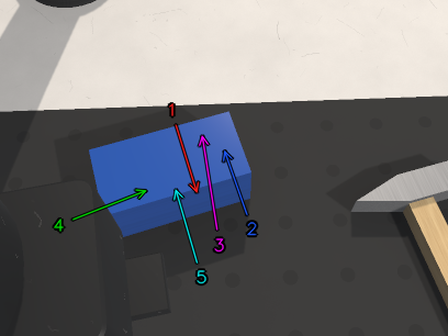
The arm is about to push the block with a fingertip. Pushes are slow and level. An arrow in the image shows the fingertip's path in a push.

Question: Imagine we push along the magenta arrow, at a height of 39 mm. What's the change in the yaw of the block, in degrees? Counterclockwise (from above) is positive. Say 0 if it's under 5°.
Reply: 43
